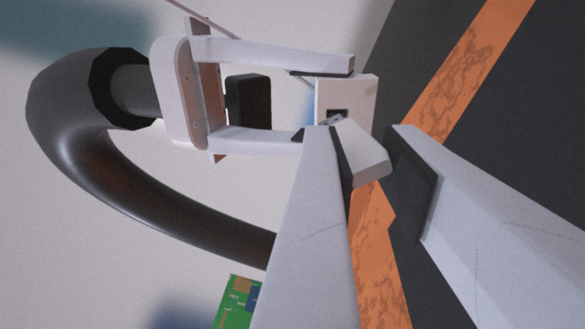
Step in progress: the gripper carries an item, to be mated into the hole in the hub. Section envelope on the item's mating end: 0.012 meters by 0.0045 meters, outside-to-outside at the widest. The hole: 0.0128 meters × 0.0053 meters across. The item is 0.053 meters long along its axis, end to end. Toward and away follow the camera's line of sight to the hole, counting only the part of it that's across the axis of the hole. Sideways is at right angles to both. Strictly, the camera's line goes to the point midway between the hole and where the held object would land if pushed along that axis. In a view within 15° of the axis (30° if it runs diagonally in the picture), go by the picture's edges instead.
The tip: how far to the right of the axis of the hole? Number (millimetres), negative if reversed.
-5.4
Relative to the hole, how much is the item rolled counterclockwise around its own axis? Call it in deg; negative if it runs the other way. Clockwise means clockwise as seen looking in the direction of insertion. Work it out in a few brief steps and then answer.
Across its tip, its midline runs from (318, 126) to (340, 117)
Matched to the hole, that would run from (318, 122) to (341, 121)
So it's rolled about 22° counterclockwise
So: 22
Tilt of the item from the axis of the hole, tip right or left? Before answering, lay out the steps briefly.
Tip at (329, 122)
50 mm back along its center line: (367, 169)
If it were straight, that would be at (345, 169)
The difference has a component of 20.2 px right
At about 3.01 px/mm, that's 20.2 / 3.01 = 6.7 mm
Its back end leans asin(6.7 / 50) = 8° that way, so its tip points left
So: Left
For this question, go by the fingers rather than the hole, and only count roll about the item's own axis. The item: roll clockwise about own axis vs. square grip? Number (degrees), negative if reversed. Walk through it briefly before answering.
Across its tip, its midline runs from (318, 126) to (340, 117)
Square in the fingers, that would run from (318, 122) to (341, 121)
So it's rolled about 22° counterclockwise
So: -22
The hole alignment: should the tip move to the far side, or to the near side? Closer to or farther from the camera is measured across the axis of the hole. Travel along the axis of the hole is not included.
Far side
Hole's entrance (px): (336, 113)
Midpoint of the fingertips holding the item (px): (356, 153)
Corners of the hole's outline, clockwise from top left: (326, 109), (347, 109), (347, 117), (326, 117)
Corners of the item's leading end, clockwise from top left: (317, 123), (339, 113), (341, 120), (320, 130)
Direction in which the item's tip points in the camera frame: [-0.13, -0.47, 0.87]
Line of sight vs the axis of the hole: 19°
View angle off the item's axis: 24°
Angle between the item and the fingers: 8°
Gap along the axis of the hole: 28.1 mm
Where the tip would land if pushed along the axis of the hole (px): (324, 106)
